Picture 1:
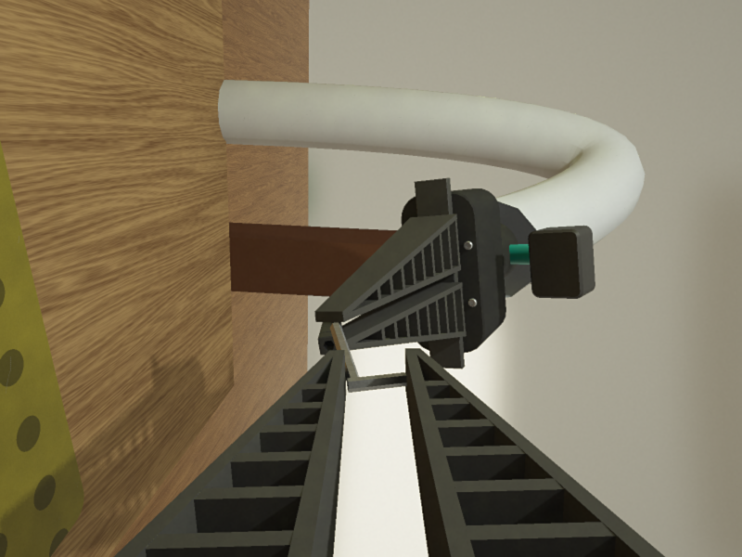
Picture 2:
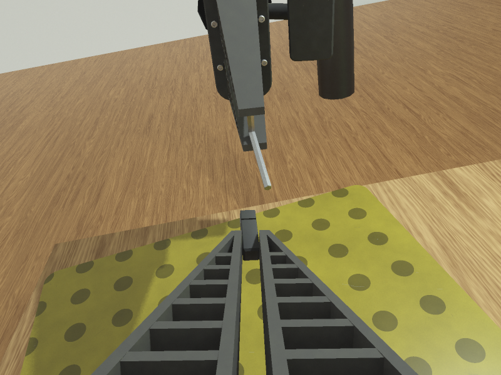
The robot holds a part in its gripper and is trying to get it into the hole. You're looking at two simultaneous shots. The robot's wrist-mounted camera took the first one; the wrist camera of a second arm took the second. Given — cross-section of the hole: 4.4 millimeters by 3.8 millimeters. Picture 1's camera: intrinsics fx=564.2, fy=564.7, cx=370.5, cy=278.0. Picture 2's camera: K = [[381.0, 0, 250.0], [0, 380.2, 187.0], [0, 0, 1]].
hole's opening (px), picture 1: (329, 345)
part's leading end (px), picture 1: (335, 327)
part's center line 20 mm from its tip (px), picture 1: (343, 352)
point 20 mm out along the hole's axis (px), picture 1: (324, 365)
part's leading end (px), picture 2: (268, 188)
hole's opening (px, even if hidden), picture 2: (247, 215)
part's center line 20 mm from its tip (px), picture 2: (259, 158)
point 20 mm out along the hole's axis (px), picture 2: (244, 187)
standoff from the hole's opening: 13.4 mm
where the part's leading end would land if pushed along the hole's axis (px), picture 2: (271, 206)
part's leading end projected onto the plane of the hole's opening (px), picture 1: (337, 316)
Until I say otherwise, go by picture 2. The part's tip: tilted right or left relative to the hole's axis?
right
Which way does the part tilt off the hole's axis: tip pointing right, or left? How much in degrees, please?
6 degrees right
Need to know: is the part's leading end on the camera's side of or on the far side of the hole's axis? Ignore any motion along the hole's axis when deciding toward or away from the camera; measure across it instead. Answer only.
camera's side
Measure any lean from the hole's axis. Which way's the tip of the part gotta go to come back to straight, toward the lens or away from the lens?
Toward
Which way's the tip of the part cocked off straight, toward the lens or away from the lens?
Away
